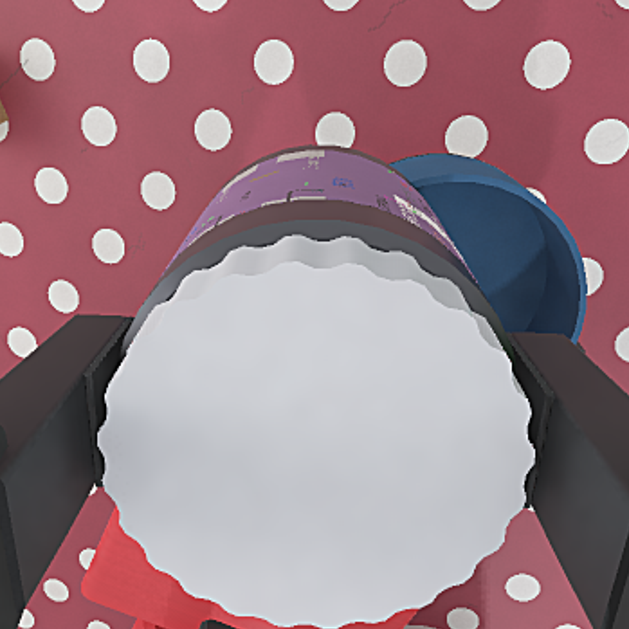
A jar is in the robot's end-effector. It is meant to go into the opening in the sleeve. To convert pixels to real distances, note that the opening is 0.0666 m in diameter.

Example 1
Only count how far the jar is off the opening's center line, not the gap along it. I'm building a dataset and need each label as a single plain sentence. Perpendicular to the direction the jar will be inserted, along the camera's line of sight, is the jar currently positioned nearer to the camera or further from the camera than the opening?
It is positioned nearer to the camera.
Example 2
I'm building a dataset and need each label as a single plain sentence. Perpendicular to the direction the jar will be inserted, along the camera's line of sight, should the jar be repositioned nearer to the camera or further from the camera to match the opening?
It should be repositioned further from the camera.
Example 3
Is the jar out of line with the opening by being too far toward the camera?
Yes
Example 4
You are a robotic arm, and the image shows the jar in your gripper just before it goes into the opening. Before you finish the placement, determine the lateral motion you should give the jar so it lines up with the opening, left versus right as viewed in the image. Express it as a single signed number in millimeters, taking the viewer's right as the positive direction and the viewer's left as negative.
+28.6 mm
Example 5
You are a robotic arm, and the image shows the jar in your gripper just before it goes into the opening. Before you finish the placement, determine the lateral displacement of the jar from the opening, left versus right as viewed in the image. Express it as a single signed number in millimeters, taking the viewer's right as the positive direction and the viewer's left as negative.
-28.6 mm
